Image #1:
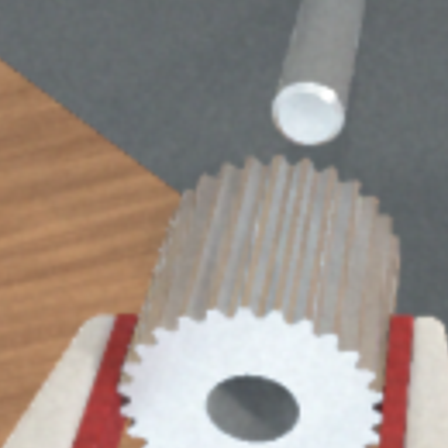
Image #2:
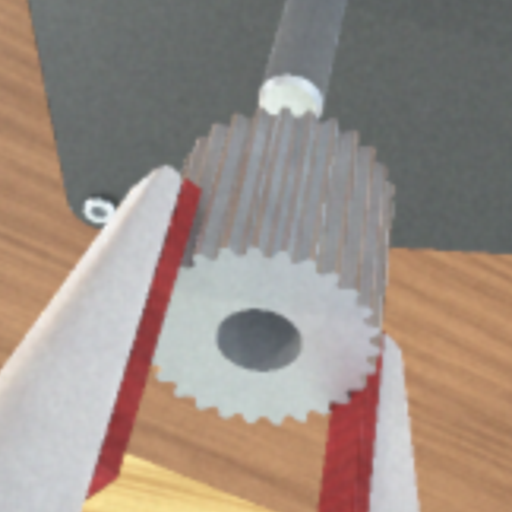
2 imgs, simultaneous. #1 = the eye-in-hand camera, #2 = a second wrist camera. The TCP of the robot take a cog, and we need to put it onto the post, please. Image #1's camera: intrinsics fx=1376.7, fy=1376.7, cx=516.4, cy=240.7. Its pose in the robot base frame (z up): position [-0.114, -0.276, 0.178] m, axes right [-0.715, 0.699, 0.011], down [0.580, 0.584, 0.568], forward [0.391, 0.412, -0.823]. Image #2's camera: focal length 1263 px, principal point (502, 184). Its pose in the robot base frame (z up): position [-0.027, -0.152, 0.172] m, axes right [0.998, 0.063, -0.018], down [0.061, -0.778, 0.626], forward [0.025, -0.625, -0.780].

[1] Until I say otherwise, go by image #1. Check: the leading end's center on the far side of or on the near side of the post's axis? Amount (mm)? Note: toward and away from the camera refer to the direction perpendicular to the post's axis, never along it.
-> 3.7 mm to the far side

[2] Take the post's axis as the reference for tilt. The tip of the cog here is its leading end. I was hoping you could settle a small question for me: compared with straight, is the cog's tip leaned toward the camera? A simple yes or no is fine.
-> Yes

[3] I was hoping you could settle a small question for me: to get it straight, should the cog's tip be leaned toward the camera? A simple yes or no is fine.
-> No
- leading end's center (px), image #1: (284, 251)
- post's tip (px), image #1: (307, 117)
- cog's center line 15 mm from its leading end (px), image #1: (263, 356)
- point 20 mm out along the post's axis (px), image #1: (282, 223)
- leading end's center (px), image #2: (288, 194)
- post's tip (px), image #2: (289, 105)
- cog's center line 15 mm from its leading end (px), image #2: (268, 292)
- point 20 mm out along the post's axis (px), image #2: (261, 216)
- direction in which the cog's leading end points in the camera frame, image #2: [-0.01, -0.60, 0.80]
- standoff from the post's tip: 19.1 mm
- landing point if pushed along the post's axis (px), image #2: (313, 89)
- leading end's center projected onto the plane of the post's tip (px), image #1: (307, 148)

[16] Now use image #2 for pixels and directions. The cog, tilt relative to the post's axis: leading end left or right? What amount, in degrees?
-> 1° left
